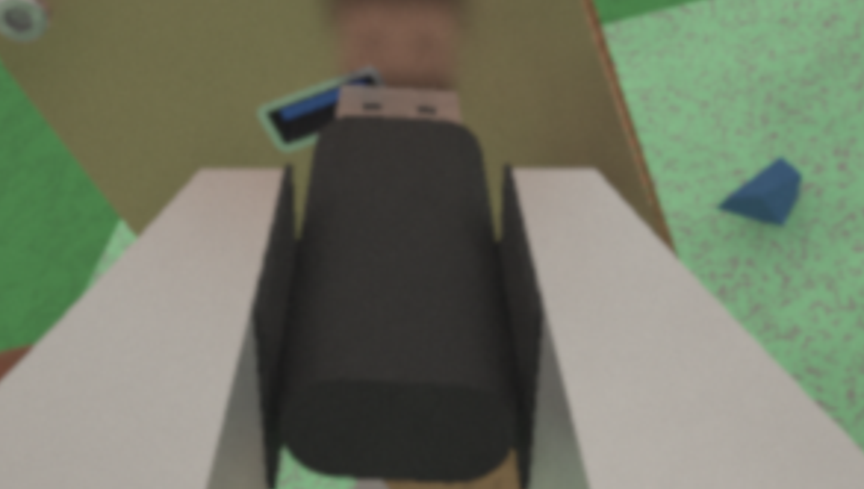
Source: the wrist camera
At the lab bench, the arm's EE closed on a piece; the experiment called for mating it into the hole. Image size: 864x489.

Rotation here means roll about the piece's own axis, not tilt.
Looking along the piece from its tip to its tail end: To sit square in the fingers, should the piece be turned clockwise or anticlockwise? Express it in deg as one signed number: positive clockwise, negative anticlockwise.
3.7
